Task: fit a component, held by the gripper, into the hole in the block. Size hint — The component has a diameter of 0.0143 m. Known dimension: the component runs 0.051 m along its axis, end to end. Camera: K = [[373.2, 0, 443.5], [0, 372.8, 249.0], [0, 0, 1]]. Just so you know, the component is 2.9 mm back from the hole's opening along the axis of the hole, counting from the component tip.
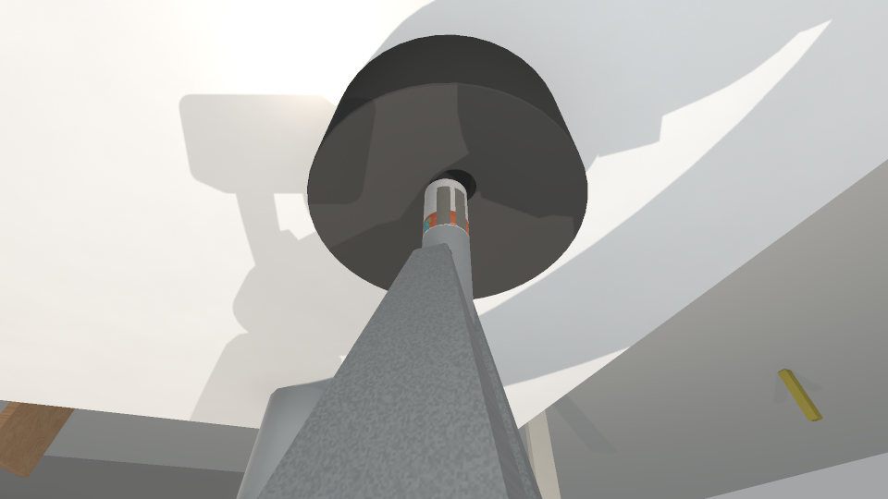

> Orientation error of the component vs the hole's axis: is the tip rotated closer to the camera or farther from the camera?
closer

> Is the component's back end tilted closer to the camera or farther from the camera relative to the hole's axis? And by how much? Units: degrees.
3 degrees farther

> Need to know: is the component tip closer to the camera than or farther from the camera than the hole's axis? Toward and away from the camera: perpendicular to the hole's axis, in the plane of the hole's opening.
farther
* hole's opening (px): (454, 187)
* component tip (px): (445, 194)
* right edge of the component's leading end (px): (466, 194)
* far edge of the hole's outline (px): (454, 204)
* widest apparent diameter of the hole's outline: 43 px
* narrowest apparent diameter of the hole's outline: 35 px
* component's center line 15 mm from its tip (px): (445, 225)
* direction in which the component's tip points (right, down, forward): [0.00, -0.75, 0.66]
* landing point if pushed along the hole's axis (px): (445, 189)
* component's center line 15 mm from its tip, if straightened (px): (445, 224)
